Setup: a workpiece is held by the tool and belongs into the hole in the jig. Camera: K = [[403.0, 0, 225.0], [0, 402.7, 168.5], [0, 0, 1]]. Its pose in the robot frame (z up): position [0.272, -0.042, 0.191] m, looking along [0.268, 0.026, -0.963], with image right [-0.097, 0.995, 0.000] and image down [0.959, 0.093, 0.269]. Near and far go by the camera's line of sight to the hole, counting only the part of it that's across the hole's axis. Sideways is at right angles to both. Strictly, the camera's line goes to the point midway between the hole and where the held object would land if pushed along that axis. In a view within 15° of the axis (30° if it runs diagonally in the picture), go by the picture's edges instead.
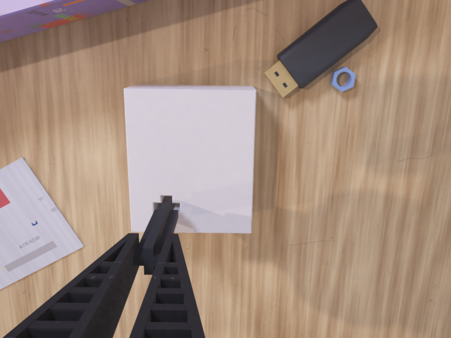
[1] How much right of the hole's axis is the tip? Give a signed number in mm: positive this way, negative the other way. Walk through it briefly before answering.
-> Tip at [166, 213], hole at [166, 208]
Gap along the axis ≈ 5.9 mm
Pushed straight in, it lands at [168, 208]
Its miss has a component of 1.4 px right
Scale that way ≈ 2.29 px/mm
Offset = 1.4 / 2.29 = 0.6 mm
So: 0.6
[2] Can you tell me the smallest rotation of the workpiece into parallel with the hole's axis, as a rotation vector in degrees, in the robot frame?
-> [0, 0, 0]
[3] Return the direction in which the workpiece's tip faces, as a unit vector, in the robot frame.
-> [0.00, 0.00, -1.00]
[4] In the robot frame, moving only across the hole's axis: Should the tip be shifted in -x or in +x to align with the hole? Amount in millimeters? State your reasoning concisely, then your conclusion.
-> Move right ≈ -0.6 mm, along [0.28, 0.96, 0.00]
Move away from the camera ≈ 0.3 mm, along [0.96, -0.28, 0.00]
x: -0.6 × 0.28 + 0.3 × 0.96 = 0.1 mm
So: +x, 0.1 mm
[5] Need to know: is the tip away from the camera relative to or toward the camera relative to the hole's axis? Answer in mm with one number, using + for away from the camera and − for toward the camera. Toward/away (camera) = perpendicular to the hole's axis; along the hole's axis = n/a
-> -0.3
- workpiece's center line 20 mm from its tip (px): [159, 233]
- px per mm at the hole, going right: 2.3
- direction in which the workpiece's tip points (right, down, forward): [0.00, -0.27, 0.96]
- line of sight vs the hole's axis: 23 deg
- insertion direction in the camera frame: [0.00, -0.27, 0.96]
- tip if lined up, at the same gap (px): [164, 213]
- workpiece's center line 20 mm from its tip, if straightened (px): [159, 233]
